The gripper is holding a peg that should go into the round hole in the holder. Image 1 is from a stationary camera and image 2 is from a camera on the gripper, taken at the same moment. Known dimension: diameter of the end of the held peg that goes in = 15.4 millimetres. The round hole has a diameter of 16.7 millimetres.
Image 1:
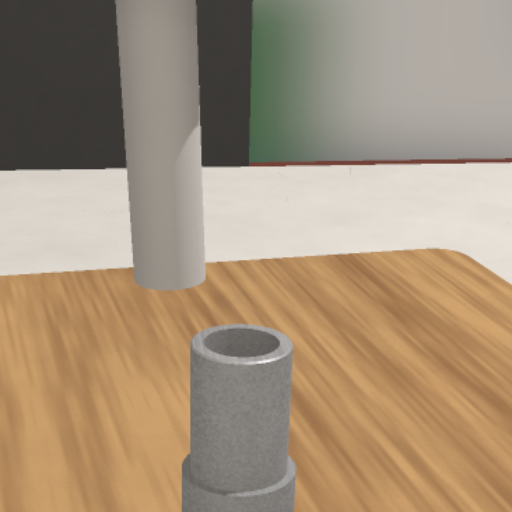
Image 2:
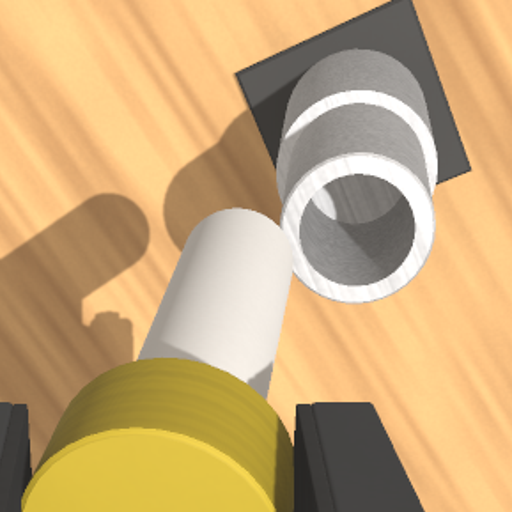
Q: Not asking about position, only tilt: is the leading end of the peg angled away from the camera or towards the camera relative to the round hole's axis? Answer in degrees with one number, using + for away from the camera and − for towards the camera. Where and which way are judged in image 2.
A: -1
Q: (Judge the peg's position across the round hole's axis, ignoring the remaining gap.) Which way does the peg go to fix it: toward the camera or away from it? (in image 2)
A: Toward the camera, 2 mm.
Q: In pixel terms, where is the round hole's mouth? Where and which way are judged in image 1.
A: [241, 342]
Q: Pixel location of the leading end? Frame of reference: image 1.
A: [170, 278]
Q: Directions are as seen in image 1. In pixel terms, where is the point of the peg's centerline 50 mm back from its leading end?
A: [157, 34]
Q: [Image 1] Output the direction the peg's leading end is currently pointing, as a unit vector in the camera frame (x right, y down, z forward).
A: [0.01, 0.89, 0.46]
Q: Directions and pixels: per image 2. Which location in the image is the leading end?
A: [237, 262]
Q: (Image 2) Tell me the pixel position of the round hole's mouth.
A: [356, 231]
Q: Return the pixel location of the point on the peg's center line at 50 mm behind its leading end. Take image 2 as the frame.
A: [186, 427]
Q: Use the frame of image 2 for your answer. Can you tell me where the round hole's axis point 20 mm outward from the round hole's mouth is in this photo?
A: [357, 278]
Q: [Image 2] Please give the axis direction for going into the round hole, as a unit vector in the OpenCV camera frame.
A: [0.12, -0.51, 0.85]
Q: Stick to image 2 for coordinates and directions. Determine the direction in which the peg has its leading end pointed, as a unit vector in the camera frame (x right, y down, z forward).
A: [0.16, -0.53, 0.84]
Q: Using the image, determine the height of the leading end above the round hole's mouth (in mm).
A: 13 mm
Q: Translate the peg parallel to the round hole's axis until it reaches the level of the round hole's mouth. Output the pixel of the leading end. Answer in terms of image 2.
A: [244, 233]
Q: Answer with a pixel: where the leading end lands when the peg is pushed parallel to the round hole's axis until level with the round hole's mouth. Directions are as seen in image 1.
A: [170, 333]
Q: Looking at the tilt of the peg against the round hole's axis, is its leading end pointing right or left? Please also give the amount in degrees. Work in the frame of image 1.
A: right, 2°
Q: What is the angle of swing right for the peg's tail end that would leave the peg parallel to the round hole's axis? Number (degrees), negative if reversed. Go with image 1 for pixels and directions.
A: 2
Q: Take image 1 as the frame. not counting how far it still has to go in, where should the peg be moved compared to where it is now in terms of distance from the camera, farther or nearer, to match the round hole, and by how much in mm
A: nearer, 5 mm
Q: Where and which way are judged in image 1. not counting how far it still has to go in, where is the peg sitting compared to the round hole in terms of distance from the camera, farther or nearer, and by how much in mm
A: farther, 5 mm
